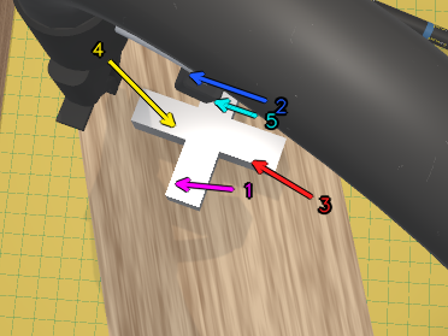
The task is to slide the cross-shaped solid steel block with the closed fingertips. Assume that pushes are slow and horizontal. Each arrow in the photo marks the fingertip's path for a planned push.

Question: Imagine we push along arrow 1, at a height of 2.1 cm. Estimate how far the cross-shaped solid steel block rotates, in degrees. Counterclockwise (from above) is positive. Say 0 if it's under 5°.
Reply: -22
